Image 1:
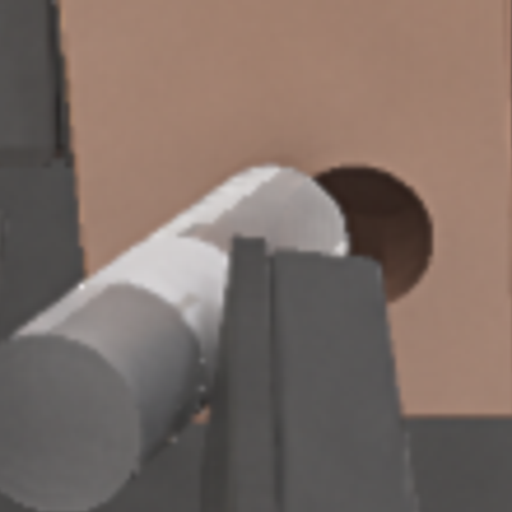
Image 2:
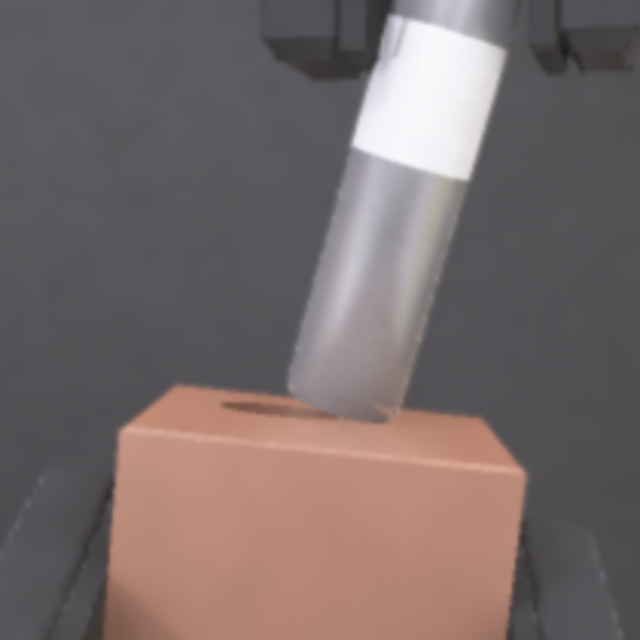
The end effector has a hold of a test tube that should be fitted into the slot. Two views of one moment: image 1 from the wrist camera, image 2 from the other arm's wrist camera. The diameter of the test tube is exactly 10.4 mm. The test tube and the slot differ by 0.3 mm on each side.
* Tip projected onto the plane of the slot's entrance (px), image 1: x=280, y=229
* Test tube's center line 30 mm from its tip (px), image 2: x=436, y=74
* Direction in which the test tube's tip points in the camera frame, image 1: [0.32, -0.27, 0.91]

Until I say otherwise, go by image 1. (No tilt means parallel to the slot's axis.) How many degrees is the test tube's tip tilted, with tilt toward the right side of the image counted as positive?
11°

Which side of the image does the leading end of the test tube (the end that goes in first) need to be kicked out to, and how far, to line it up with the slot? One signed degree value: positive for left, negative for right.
11°
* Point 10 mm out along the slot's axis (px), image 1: x=345, y=289

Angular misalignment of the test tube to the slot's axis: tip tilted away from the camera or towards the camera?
Away

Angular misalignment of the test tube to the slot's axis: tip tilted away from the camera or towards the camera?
Away
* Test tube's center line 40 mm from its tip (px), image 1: x=81, y=399
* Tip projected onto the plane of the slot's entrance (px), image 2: x=339, y=417
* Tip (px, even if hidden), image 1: x=278, y=235
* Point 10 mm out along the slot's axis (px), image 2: x=291, y=299
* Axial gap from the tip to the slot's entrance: 1.1 mm
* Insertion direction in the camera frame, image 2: [-0.11, 0.98, 0.18]
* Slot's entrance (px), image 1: x=356, y=238

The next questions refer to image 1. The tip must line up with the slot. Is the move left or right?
Right

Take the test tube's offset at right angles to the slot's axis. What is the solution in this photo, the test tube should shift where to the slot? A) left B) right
B
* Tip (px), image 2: x=340, y=405
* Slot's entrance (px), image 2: x=280, y=410

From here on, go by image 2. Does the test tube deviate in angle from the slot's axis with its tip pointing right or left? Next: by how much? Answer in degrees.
Left, 10 degrees
